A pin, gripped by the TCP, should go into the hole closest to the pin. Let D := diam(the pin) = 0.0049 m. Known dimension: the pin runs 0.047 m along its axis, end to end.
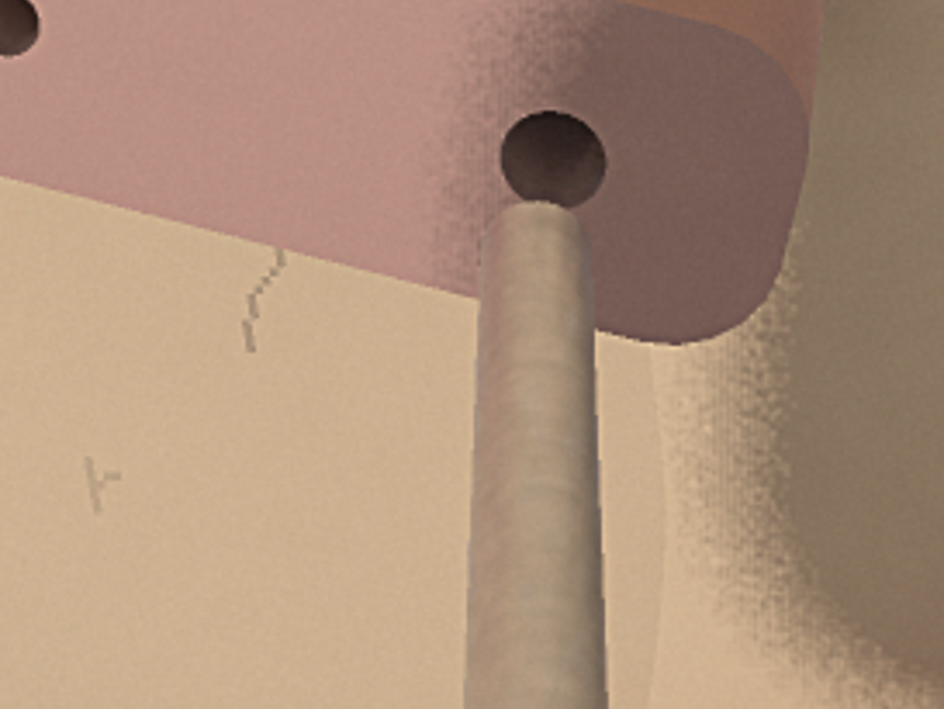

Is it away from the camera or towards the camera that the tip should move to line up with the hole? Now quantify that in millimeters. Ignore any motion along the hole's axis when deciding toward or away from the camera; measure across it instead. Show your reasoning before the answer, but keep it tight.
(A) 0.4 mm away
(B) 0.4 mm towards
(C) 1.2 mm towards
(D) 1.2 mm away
Tip at (535, 244), hole at (553, 160)
Gap along the axis ≈ 10.4 mm
Pushed straight in, it lands at (568, 142)
Its miss has a component of 22.5 px towards the camera
Scale that way ≈ 18.87 px/mm
Offset = 22.5 / 18.87 = 1.2 mm
=> D

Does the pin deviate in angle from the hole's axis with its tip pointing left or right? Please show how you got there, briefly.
Tip at (535, 244)
20 mm back along its center line: (535, 541)
If it were straight, that would be at (454, 503)
The difference has a component of 89.6 px right
At about 27.34 px/mm, that's 89.6 / 27.34 = 3.3 mm
Its rear end leans asin(3.3 / 20) = 9° that way, so its tip points left
=> left

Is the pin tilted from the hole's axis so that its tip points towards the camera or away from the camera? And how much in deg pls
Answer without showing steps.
towards, 2 degrees

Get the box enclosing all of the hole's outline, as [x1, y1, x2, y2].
[500, 111, 606, 209]

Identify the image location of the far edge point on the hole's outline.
(538, 206)

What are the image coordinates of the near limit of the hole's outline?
(567, 113)

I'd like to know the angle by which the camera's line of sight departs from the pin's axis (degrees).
32 degrees
